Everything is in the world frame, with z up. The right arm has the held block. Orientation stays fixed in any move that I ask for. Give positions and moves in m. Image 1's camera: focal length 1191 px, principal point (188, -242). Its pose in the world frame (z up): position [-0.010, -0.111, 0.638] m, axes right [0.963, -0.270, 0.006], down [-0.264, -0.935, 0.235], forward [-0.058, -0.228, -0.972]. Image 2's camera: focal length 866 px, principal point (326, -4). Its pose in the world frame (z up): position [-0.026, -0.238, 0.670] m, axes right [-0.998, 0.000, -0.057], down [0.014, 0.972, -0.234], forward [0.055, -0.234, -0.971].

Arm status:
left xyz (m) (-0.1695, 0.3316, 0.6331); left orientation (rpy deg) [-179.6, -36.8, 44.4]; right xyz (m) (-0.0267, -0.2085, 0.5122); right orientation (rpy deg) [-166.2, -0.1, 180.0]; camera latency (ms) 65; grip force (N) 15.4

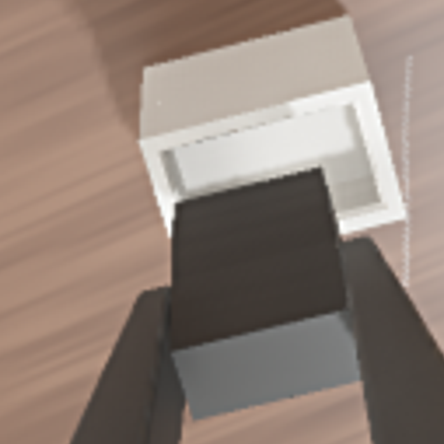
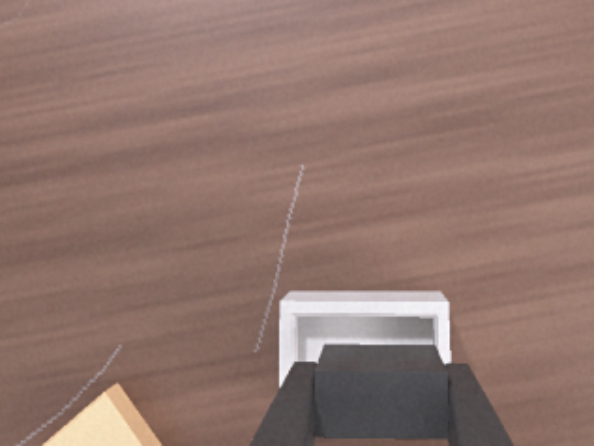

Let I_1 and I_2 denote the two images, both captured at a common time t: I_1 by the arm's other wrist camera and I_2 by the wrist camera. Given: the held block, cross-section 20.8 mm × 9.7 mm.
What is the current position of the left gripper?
(-0.1695, 0.3316, 0.6331)
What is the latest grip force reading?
15.4 N
